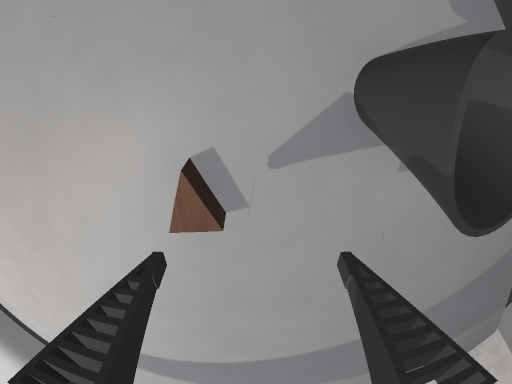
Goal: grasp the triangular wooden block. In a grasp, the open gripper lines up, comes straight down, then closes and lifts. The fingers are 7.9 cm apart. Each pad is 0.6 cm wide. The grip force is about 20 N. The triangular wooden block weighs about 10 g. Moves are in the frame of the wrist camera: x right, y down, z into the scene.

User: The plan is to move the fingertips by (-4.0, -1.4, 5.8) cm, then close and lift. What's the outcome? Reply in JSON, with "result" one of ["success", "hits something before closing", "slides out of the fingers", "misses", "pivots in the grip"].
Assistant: {"result": "success"}

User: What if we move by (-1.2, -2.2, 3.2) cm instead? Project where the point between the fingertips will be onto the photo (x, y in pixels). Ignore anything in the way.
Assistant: (230, 206)

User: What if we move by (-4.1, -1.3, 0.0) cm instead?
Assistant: (161, 231)

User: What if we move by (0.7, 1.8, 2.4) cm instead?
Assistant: (264, 280)

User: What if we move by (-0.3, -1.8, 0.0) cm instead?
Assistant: (244, 220)

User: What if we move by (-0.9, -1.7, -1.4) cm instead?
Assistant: (226, 227)

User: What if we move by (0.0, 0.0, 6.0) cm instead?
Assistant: (253, 236)

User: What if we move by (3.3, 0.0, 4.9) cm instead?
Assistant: (304, 239)

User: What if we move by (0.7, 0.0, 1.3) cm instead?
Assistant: (267, 254)
